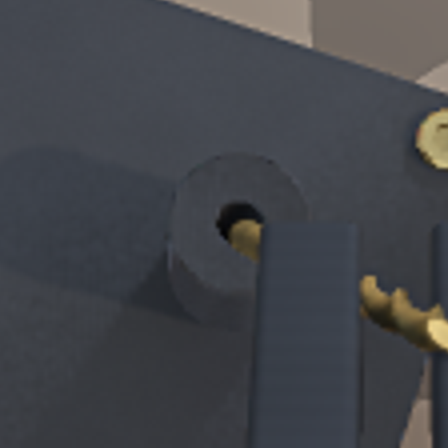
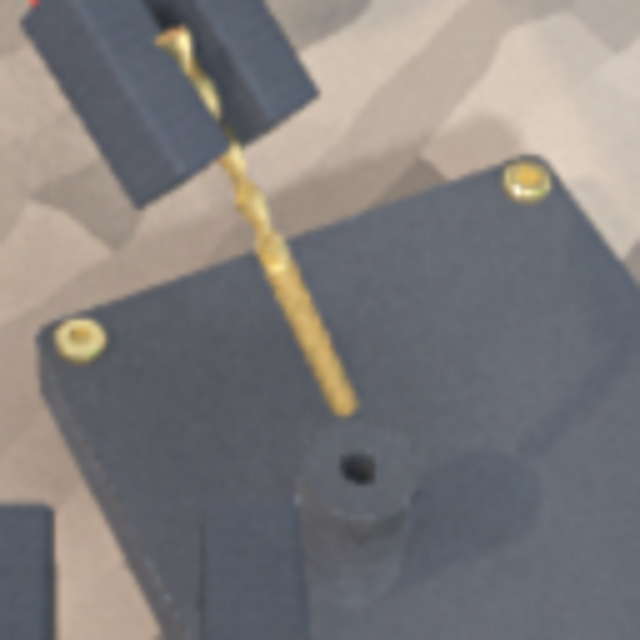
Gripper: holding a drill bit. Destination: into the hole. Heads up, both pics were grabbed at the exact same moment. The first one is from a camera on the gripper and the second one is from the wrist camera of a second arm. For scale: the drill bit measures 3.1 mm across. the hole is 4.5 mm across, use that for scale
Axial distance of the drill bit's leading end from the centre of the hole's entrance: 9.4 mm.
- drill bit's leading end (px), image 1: (245, 236)
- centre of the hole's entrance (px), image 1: (239, 222)
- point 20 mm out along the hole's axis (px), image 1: (244, 174)
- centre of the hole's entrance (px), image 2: (360, 467)
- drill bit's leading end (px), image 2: (344, 407)
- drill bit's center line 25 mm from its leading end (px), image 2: (279, 266)
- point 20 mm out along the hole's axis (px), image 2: (377, 369)
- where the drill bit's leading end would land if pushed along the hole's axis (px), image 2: (338, 451)
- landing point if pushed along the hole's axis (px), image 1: (242, 256)
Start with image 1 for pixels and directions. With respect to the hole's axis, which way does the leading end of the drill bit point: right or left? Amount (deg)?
12° left
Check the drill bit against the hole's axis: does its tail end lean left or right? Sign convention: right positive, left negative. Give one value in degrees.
12
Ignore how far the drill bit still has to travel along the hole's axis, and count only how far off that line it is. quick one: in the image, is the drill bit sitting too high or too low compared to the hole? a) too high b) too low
b
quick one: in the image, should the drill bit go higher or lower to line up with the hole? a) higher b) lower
a
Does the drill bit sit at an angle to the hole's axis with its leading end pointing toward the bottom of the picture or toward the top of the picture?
up
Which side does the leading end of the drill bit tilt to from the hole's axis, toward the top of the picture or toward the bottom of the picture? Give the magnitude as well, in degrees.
18° up
